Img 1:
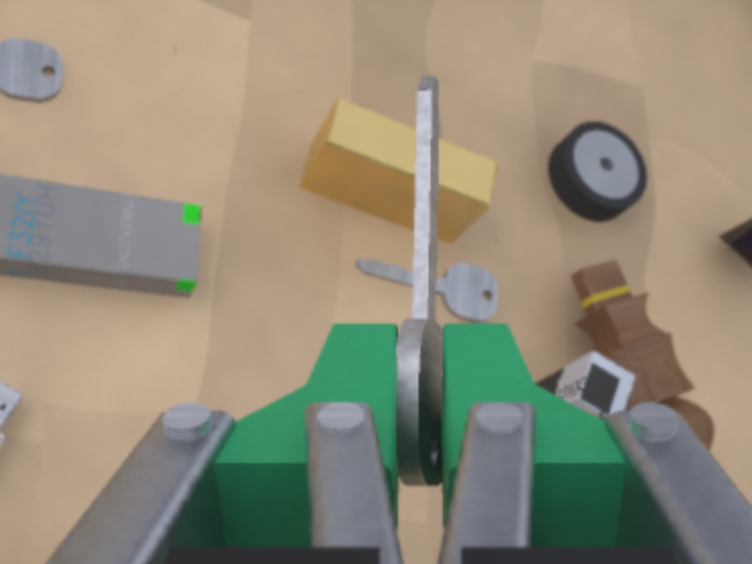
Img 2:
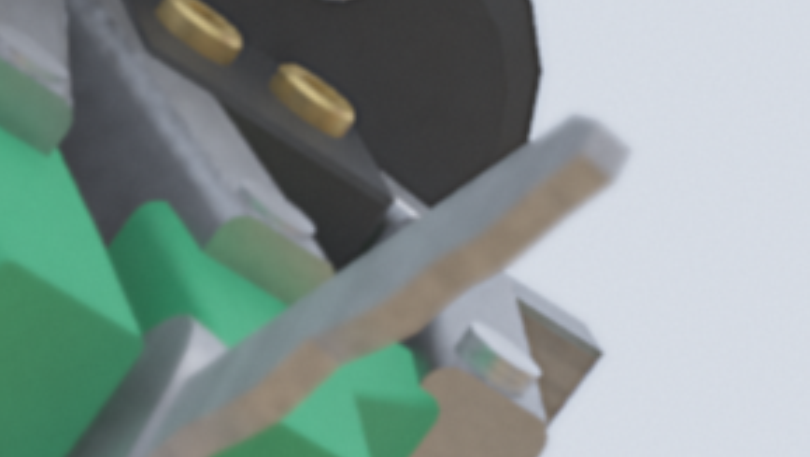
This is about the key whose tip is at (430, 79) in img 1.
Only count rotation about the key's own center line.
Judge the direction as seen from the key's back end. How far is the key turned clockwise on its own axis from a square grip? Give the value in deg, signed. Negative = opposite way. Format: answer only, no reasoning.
-11.5
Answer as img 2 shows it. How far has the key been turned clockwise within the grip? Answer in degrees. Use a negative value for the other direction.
11.5
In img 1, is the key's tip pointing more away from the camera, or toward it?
away
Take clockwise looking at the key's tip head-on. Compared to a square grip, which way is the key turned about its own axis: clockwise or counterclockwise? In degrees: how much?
clockwise, 11.5 degrees
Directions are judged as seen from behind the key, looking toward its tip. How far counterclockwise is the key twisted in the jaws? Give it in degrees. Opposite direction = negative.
11.5
